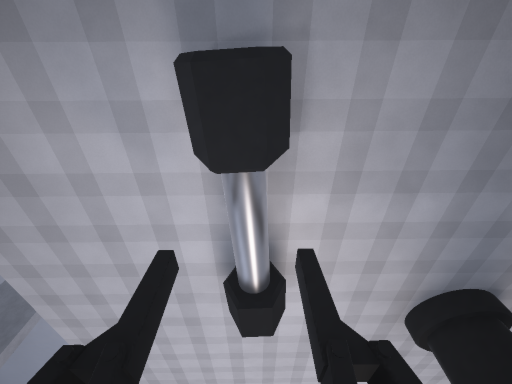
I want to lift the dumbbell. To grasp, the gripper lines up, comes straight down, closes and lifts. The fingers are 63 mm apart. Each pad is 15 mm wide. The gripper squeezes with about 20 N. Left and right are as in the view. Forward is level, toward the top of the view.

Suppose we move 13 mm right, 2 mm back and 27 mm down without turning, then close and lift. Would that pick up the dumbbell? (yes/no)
yes

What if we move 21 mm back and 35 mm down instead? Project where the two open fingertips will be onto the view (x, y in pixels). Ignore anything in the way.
(197, 240) and (285, 239)

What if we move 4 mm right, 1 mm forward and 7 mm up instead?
(179, 270) and (306, 268)

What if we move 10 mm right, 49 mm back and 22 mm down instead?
(212, 280) and (298, 279)

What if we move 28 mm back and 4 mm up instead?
(184, 298) and (292, 296)

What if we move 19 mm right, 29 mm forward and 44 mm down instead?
(218, 172) and (318, 171)

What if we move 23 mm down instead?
(187, 229) and (289, 228)

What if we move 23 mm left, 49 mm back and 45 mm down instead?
(177, 256) and (253, 255)
